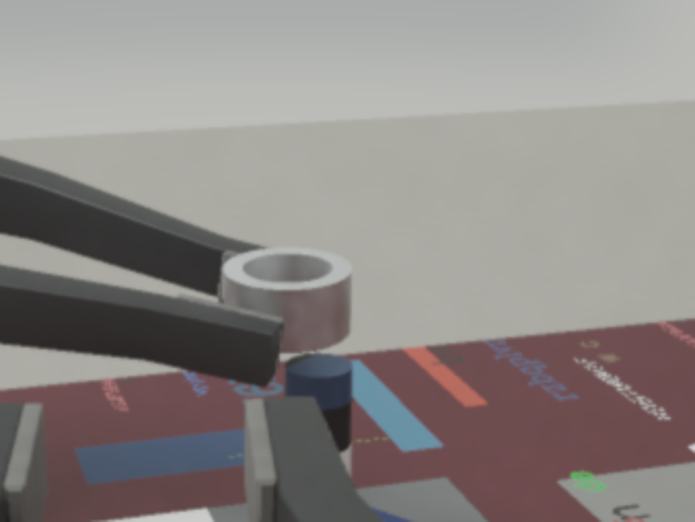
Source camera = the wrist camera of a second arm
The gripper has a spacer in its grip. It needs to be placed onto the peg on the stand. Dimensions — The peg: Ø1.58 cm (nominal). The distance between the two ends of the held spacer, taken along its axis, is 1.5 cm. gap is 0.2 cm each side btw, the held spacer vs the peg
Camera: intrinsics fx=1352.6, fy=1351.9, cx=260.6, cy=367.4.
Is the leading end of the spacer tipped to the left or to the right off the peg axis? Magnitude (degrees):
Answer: 0°
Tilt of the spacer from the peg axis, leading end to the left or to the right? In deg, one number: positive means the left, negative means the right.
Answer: 0
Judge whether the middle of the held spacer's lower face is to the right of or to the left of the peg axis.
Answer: Left
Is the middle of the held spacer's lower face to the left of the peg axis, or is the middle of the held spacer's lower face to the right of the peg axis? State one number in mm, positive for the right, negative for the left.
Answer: -7.1
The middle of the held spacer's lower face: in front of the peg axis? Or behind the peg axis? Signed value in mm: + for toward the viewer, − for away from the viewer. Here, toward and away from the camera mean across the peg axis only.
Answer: 6.4
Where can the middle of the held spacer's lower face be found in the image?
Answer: [287, 329]
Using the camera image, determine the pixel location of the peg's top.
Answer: [318, 364]
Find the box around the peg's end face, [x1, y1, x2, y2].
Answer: [284, 352, 352, 377]
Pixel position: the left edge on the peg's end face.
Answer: [284, 364]
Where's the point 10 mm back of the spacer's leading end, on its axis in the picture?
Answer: [287, 287]
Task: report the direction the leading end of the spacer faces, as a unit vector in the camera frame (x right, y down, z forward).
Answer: [0.01, 0.92, 0.39]
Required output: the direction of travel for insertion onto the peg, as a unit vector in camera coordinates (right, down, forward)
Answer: [0.00, 0.93, 0.36]
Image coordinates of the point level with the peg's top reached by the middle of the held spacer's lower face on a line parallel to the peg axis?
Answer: [287, 374]
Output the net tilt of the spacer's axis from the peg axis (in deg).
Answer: 2°
